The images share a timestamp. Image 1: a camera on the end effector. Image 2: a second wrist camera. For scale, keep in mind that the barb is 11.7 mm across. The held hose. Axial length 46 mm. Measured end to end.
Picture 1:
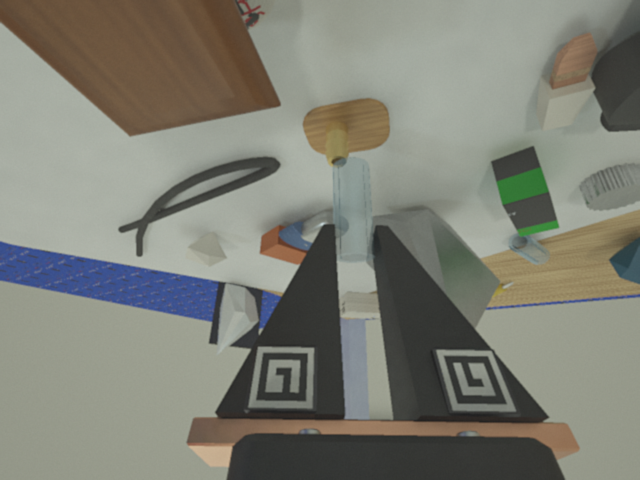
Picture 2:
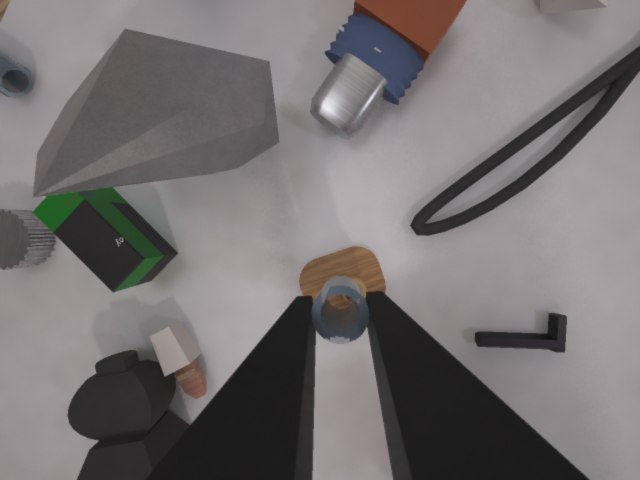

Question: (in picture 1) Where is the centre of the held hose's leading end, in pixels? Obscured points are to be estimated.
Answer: (350,167)
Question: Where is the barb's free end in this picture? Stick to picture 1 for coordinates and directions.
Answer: (337,161)
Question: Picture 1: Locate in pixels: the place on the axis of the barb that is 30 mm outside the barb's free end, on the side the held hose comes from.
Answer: (337,215)
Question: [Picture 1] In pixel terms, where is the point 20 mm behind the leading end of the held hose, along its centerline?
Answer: (352,204)
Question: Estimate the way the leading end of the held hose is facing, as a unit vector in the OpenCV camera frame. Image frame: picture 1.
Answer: [0.00, -0.95, 0.32]
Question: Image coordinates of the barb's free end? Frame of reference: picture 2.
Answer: (355,293)
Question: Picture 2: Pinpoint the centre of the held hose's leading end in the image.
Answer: (340,295)
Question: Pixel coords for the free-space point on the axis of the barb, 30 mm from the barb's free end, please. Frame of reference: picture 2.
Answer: (361,311)
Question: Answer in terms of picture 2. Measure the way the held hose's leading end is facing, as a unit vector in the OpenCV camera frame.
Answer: [0.07, 0.05, 1.00]
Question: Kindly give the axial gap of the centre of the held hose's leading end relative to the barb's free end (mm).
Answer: 2.8
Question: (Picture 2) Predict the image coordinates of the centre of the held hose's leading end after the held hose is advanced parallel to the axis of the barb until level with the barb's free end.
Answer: (340,294)
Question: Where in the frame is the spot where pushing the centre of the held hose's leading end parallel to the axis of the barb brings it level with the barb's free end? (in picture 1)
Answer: (350,162)
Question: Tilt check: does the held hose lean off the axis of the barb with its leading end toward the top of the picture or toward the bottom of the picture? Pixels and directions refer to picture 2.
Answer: down
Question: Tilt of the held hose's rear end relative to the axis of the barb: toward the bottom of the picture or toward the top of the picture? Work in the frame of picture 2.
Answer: up
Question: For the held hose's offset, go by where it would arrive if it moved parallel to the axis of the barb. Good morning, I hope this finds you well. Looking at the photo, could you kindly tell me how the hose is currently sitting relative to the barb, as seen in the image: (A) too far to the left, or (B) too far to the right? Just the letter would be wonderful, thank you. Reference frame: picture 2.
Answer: A
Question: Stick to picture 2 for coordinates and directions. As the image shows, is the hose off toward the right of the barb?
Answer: No
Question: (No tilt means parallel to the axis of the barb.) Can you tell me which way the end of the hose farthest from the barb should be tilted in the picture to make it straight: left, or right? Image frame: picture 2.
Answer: Right
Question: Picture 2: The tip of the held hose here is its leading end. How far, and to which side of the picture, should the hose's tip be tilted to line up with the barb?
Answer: 2° to the left
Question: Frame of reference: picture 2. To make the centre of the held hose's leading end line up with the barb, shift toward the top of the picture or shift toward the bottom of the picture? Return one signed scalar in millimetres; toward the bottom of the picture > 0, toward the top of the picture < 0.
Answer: -0.3
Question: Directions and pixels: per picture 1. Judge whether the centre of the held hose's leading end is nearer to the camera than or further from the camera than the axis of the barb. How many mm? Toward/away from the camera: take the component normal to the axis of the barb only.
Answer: 0.8 mm further
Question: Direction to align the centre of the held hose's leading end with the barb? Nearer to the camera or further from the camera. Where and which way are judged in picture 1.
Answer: nearer
